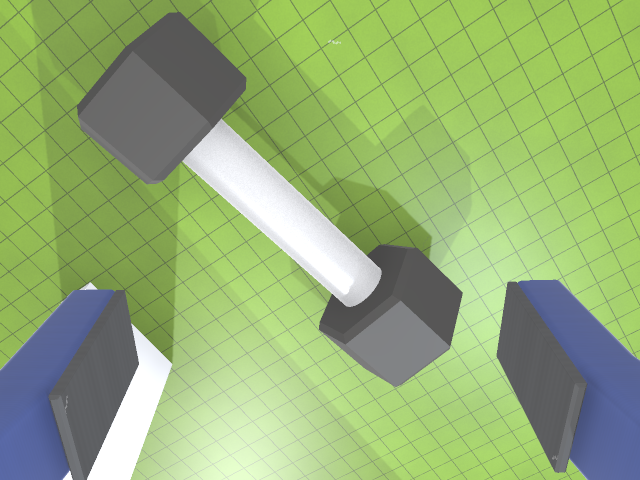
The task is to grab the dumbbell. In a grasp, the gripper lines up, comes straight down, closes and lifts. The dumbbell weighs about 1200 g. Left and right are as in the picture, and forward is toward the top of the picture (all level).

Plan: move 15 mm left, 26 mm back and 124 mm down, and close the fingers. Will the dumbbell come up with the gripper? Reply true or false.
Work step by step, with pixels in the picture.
Open fingertips: (190, 217) and (368, 213)
Their height above the table: 28 mm
Way in: clear.
The fingers overlap it by 12 mm from their tips.
They meet a corner or a slope.
That's too steep for friction to hold.
Answer: false

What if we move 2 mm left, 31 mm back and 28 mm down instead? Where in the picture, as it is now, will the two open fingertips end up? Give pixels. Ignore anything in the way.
(171, 361) and (447, 355)

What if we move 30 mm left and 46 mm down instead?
(76, 237) and (348, 232)

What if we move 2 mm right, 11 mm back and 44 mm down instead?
(190, 273) and (455, 268)

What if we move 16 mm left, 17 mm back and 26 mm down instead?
(109, 326) and (401, 319)

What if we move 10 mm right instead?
(181, 327) and (549, 318)

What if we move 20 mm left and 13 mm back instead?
(49, 375) and (402, 367)

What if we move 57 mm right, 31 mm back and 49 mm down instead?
(370, 320) and (614, 315)
